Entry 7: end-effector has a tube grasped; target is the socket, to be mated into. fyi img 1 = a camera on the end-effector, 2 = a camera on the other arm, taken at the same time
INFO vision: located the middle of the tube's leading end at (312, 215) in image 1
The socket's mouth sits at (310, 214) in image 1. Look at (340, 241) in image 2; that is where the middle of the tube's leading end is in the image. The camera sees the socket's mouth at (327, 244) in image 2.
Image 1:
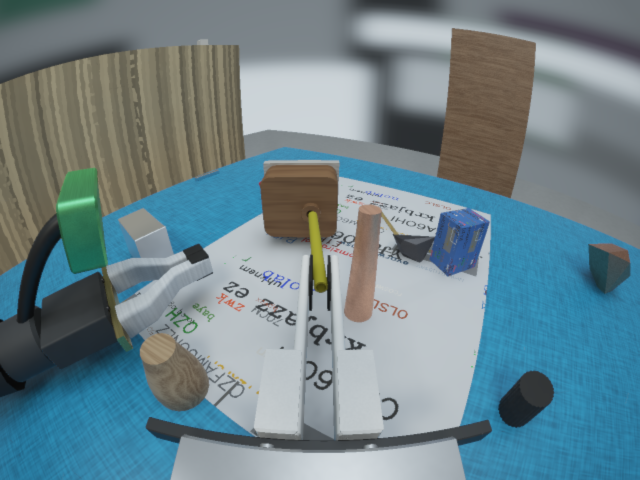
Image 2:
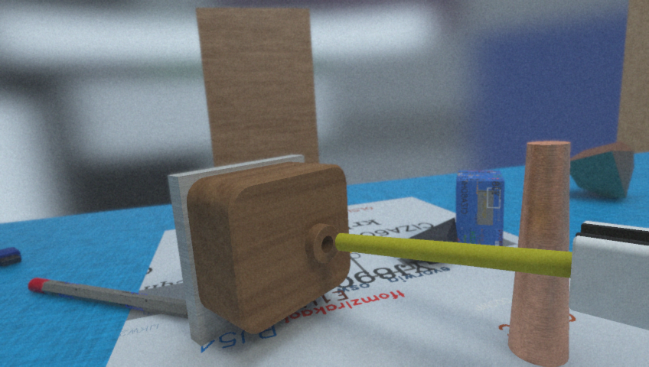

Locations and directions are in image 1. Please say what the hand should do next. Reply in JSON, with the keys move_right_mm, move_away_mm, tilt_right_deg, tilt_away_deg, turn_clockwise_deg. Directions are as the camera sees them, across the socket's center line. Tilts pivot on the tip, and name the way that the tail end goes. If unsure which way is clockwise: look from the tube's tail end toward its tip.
{"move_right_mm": -1.9, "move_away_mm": 2.1, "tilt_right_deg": -4, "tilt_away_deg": 5, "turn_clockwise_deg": 0}
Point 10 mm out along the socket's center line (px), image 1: (310, 219)
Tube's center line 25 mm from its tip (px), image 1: (314, 226)
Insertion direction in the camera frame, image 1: [0.00, -0.53, 0.85]
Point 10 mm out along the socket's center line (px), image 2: (343, 248)
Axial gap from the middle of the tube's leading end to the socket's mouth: 7 mm
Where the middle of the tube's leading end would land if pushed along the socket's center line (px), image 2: (329, 239)
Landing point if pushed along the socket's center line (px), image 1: (312, 212)
